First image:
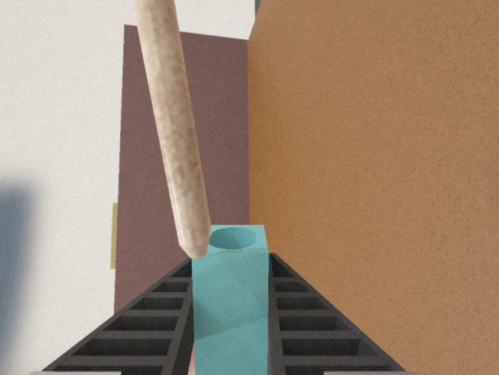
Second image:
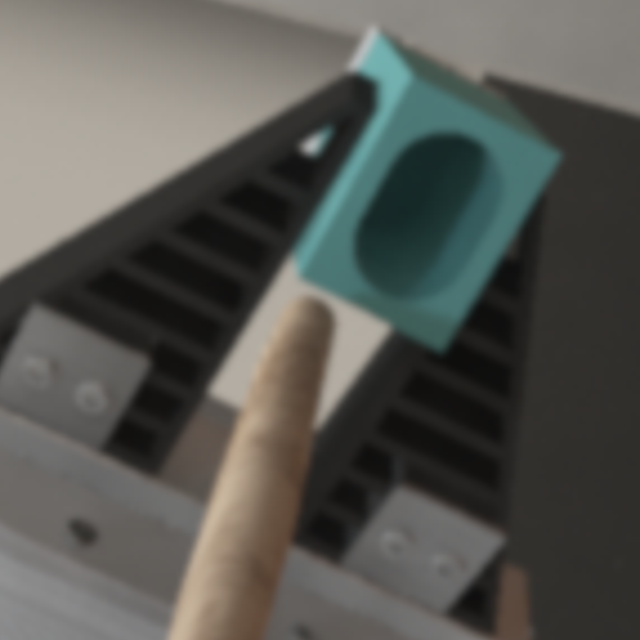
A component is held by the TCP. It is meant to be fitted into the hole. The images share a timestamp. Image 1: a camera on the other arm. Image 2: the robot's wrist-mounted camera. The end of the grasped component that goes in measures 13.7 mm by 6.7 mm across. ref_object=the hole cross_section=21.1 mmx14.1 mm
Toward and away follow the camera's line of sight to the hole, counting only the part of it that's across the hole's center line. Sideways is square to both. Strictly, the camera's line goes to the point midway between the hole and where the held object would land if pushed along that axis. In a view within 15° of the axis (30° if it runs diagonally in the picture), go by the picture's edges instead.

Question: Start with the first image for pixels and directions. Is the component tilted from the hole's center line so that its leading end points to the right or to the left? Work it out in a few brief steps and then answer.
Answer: Leading end at [199, 250]
30 mm back along its center line: [176, 121]
If it were straight, that would be at [195, 121]
The difference has a component of 18.3 px to the left
At about 4.67 px/mm, that's 18.3 / 4.67 = 3.9 mm
Its rear end leans asin(3.9 / 30) = 7° that way, so its leading end points to the right
So: right
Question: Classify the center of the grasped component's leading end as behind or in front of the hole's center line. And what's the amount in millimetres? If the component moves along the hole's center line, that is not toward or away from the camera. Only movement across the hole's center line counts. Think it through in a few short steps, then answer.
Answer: The first image: leading end at [199, 250], hole at [233, 236]
The second image: leading end at [298, 337], hole at [427, 218]
Let g be the gap along the axis, d the offset away from the first image's camera, and s the offset to the right in the first image
s ≈ -9.1 mm
In the first image it looks -3.0 mm out along the axis: 0.95 g + 0.31 d + 0.02 s = -3.0
In the second image it looks -19.9 mm across the axis (right is positive): 0.78 d + 0.62 s = -19.9
Solving: g = 3.0 mm, d = -18.3 mm
So: in front, 18.3 mm
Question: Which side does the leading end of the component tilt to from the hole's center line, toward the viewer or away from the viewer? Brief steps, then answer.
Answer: If it were straight, the component would be seen about 70° from end-on
It's seen about 66° from end-on
Its rear end leans 70 - 66 = 4° toward the viewer, so its leading end points away from the viewer
So: away
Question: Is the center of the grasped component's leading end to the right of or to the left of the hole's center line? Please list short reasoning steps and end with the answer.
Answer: Leading end at [199, 250], hole at [233, 236]
Gap along the axis ≈ 2.9 mm
Pushed straight in, it lands at [199, 261]
Its miss has a component of 33.6 px to the left
Scale that way ≈ 3.69 px/mm
Offset = 33.6 / 3.69 = 9.1 mm
So: left
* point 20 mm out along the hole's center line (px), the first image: [232, 171]
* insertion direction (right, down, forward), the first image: [0.00, 0.99, 0.14]
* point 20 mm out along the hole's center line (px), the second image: [452, 263]
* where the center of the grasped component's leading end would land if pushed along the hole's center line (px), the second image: [297, 329]
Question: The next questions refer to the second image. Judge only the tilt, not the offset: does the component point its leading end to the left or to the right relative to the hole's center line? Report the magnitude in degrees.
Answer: right, 9 deg
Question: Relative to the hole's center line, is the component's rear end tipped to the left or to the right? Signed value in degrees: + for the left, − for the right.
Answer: 9
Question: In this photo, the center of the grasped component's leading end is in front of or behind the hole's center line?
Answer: behind
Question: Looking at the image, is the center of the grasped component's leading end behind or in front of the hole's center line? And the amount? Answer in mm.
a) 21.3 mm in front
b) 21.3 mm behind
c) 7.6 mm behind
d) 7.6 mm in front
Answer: c
